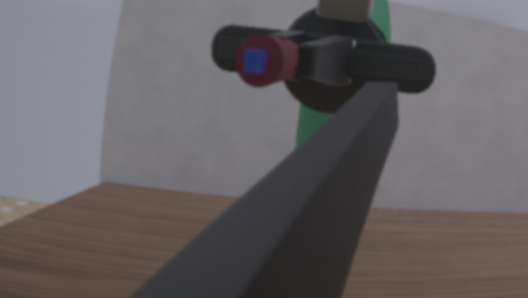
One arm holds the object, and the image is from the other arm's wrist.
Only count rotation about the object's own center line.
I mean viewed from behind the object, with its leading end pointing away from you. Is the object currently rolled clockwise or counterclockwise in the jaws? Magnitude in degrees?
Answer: 1° counterclockwise
